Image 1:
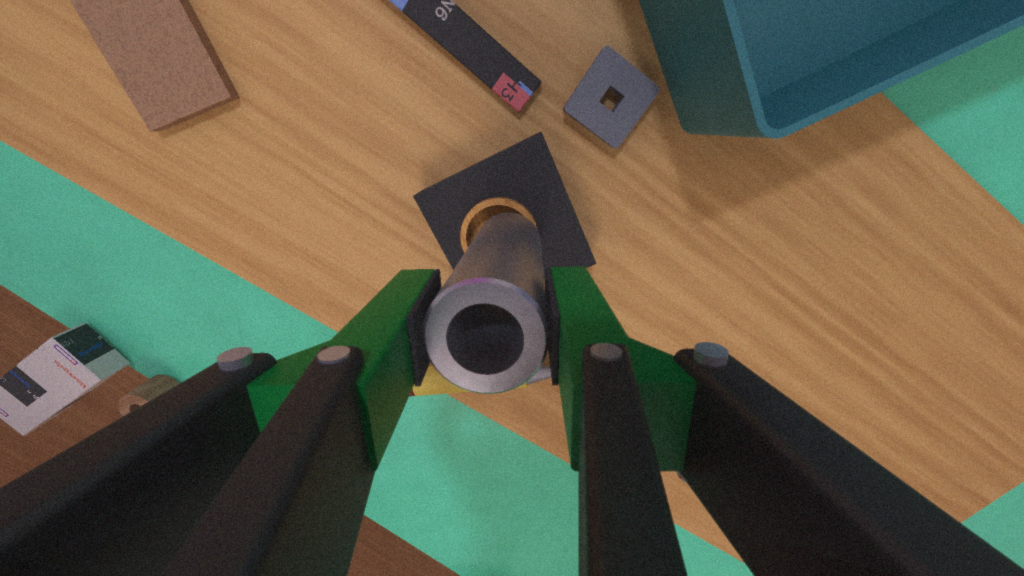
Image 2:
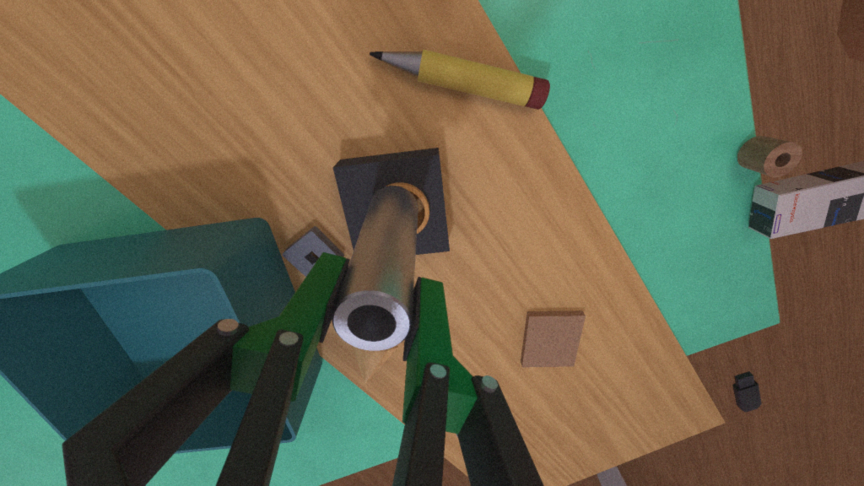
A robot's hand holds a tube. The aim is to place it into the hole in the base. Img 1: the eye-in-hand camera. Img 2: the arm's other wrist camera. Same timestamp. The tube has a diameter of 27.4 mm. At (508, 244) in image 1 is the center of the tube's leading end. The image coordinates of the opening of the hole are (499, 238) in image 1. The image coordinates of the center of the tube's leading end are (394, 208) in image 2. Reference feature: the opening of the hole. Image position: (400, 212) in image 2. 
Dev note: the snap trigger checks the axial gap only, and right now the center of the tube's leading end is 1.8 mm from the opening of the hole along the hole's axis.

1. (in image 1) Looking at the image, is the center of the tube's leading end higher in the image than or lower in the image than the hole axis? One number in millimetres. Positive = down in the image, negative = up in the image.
2
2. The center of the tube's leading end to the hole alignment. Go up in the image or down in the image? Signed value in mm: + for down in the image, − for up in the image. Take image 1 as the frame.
-2
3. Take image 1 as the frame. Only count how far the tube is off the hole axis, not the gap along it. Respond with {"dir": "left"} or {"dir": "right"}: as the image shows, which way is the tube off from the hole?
{"dir": "right"}
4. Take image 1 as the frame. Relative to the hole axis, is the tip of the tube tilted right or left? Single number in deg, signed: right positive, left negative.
1
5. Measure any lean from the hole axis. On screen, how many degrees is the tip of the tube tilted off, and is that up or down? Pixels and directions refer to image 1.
3°, down
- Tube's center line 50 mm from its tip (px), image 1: (500, 278)
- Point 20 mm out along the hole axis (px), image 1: (496, 251)
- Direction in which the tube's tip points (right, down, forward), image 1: [0.05, -0.31, 0.95]
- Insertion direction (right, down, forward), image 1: [0.02, -0.36, 0.93]
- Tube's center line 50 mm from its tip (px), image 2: (385, 254)
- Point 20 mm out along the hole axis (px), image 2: (397, 226)
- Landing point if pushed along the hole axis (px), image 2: (394, 207)
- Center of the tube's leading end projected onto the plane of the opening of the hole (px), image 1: (509, 243)
